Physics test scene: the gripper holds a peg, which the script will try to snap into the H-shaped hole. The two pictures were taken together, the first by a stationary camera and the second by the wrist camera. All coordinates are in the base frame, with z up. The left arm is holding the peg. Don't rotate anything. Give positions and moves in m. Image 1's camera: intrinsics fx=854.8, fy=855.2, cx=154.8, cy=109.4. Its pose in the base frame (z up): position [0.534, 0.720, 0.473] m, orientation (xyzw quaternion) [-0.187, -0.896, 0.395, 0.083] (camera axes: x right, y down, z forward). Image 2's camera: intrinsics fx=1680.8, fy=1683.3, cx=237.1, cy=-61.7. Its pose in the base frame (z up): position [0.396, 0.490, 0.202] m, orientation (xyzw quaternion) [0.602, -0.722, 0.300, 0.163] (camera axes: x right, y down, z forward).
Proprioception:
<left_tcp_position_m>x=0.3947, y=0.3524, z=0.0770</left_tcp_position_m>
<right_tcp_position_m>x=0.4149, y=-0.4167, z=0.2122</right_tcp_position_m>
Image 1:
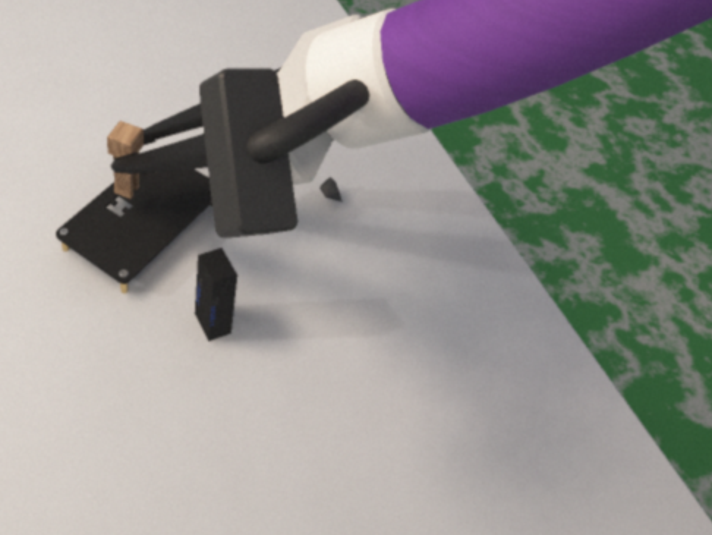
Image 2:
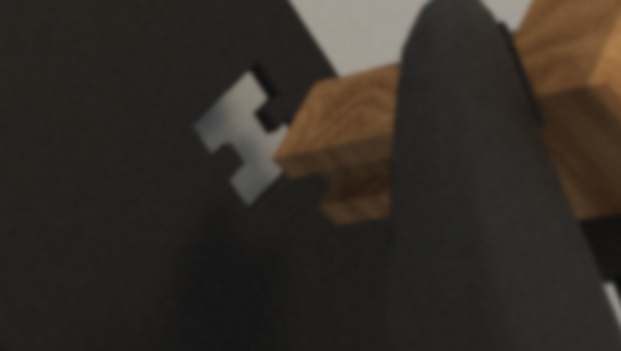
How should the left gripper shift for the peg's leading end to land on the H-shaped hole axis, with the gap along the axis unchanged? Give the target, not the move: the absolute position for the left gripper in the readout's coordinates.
x=0.3988, y=0.3480, z=0.0770
